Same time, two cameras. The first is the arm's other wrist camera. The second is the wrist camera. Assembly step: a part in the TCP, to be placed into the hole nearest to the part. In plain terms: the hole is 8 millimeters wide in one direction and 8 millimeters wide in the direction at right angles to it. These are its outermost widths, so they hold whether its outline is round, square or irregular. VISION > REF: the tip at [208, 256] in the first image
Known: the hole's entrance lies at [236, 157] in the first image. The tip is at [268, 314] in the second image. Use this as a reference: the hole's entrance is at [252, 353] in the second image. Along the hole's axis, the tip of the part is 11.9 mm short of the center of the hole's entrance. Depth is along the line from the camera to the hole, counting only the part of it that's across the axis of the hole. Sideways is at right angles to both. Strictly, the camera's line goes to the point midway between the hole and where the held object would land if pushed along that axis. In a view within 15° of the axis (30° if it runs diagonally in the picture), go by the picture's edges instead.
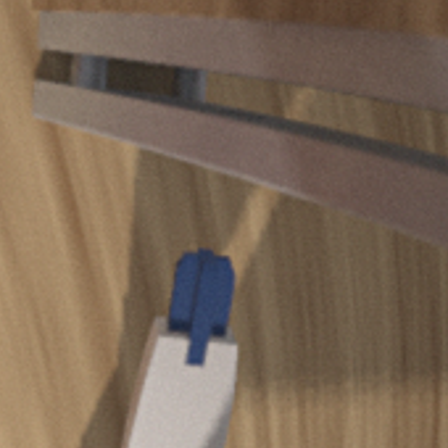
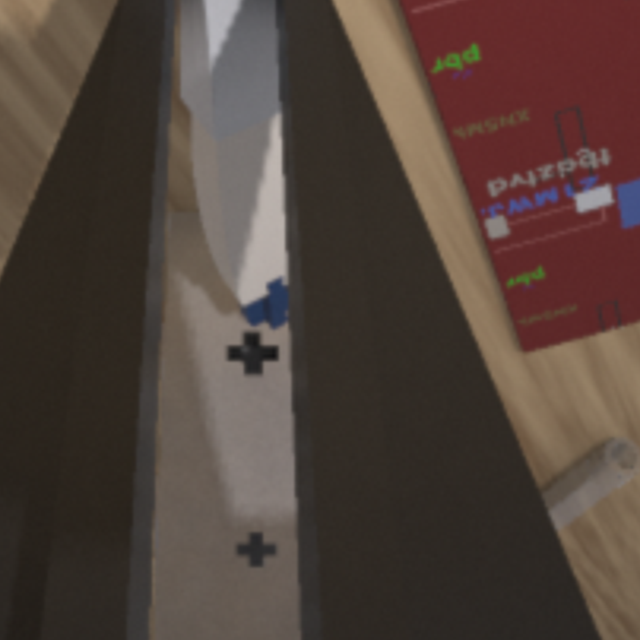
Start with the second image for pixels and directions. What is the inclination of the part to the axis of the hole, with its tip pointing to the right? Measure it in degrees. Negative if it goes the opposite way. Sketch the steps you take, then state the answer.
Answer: Tip at [268, 314]
50 mm back along its center line: [238, 63]
If it were straight, that would be at [280, 84]
The difference has a component of 42.7 px to the left
At about 8.74 px/mm, that's 42.7 / 8.74 = 4.9 mm
Its rear end leans asin(4.9 / 50) = 6° that way, so its tip points to the right
Answer: 6

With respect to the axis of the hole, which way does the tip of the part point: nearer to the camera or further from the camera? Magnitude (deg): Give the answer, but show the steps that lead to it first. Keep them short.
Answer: If it were straight, the part would be seen about 32° from end-on
It's seen about 36° from end-on
Its rear end leans 36 - 32 = 4° further from the camera, so its tip points nearer to the camera
Answer: nearer, 4°

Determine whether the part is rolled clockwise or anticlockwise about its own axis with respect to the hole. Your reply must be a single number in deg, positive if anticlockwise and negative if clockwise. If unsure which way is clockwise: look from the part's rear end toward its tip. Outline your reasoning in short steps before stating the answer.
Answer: Across its tip, its midline runs from [251, 323] to [285, 306]
Matched to the hole, that would run from [248, 315] to [288, 313]
So it's rolled about 28° anticlockwise
Answer: 28

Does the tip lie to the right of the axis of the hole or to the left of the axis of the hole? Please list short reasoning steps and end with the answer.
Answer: Tip at [268, 314], hole at [252, 353]
Gap along the axis ≈ 11.9 mm
Pushed straight in, it lands at [266, 353]
Its miss has a component of 13.9 px to the right
Scale that way ≈ 6.51 px/mm
Offset = 13.9 / 6.51 = 2.1 mm
Answer: right

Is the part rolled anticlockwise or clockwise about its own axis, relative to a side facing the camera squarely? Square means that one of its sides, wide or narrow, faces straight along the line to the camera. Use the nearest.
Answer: anticlockwise
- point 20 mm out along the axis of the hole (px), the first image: [208, 321]
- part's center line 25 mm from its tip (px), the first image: [172, 441]
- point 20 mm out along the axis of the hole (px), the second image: [254, 285]
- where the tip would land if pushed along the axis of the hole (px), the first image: [223, 156]

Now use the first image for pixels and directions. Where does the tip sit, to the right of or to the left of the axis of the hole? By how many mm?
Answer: left, 1.6 mm

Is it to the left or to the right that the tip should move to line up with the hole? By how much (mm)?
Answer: right, 1.6 mm
